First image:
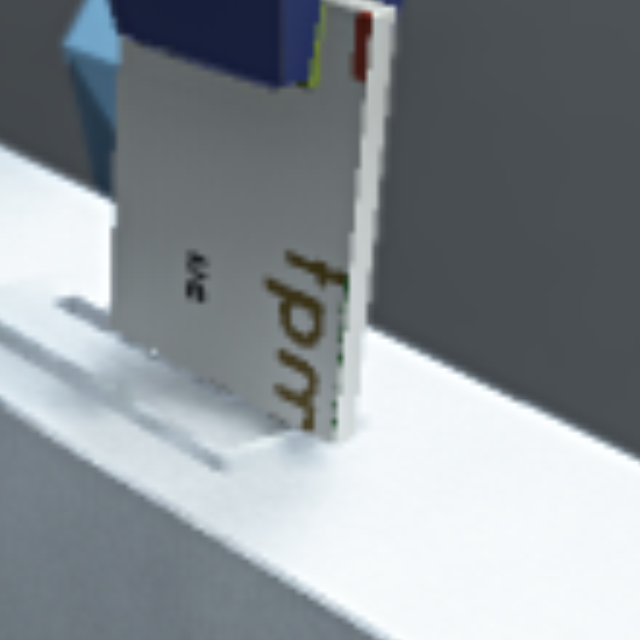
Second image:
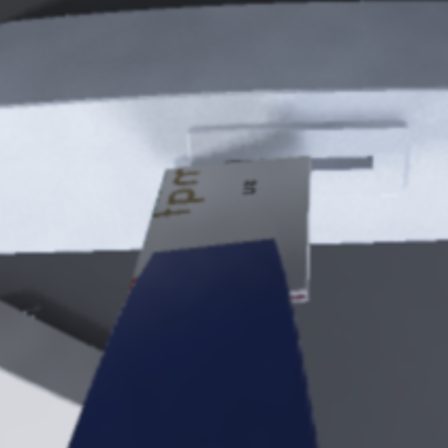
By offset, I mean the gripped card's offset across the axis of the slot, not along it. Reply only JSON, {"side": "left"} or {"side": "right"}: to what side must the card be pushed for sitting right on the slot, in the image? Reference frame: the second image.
{"side": "right"}
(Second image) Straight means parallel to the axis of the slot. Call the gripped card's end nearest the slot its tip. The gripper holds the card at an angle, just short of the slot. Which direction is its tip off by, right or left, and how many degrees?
Right, 4 degrees
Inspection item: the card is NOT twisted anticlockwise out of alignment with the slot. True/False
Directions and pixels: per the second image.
False
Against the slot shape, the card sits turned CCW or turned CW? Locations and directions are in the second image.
CCW
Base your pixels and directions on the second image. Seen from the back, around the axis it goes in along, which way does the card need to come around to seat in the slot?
Clockwise
